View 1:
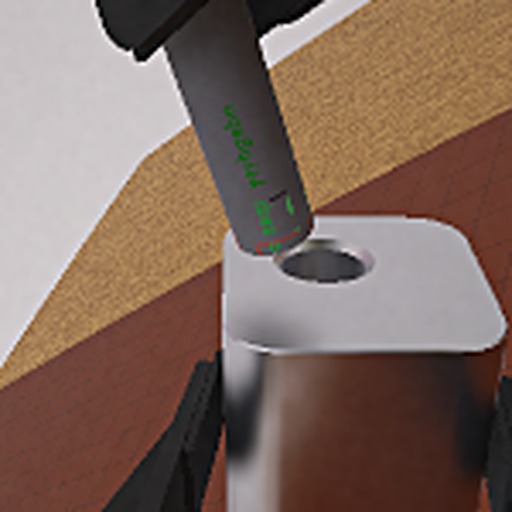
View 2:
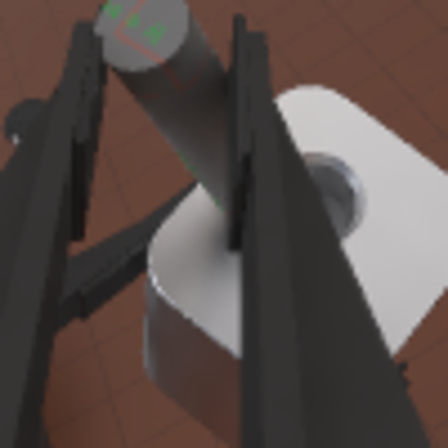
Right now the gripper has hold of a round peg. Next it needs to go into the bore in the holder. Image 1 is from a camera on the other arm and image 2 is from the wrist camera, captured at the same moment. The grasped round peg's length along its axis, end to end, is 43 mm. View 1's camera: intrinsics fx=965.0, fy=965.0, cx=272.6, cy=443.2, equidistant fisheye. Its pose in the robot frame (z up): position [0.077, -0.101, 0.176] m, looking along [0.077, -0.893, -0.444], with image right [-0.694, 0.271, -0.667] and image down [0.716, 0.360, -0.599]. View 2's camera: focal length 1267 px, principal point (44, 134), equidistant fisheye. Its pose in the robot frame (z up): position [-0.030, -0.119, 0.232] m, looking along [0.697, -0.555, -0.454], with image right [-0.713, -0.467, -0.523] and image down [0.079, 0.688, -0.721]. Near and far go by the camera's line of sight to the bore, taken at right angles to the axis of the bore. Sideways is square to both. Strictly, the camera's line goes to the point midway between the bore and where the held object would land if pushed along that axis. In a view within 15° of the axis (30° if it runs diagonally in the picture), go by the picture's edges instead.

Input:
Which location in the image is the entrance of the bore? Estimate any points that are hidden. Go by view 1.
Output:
(324, 259)
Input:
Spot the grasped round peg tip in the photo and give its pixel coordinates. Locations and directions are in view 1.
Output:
(274, 230)
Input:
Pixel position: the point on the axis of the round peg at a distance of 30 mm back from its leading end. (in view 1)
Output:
(204, 25)
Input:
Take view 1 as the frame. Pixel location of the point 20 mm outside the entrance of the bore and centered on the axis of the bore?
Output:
(328, 122)
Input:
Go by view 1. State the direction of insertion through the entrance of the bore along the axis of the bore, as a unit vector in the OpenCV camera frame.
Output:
[-0.01, 0.80, 0.60]
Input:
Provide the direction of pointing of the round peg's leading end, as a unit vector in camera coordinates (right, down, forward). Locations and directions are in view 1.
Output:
[0.26, 0.63, 0.73]
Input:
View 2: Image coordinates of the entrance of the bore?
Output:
(316, 198)
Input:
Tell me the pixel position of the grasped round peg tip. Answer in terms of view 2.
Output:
(249, 183)
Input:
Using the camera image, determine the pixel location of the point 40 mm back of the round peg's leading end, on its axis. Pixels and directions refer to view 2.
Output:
(151, 41)
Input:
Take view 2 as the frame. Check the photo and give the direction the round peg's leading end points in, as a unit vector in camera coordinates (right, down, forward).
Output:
[0.39, 0.41, 0.82]
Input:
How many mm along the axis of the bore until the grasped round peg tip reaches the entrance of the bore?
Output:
7.8 mm
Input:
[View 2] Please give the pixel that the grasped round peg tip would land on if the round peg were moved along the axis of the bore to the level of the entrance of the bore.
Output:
(243, 205)
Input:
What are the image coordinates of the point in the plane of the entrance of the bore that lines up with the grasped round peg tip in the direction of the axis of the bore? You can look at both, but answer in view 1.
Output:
(274, 283)
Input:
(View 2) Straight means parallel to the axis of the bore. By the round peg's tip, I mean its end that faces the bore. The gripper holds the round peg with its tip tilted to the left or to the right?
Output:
The tip is tilted to the right.
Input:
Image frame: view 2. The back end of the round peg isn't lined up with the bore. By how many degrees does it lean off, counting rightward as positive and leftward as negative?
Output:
-19°
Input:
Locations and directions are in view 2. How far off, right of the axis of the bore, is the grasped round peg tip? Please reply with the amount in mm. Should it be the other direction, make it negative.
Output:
-9.4
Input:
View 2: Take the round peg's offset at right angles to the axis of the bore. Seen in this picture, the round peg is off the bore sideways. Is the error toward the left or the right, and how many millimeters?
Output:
Toward the left, 9.4 mm
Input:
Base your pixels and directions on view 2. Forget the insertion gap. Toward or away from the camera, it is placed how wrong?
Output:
Too much toward the camera
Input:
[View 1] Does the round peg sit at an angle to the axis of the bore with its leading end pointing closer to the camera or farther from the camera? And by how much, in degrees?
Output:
farther, 13°
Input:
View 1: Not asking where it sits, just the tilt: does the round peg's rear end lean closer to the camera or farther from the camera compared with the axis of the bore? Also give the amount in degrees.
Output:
closer, 13°
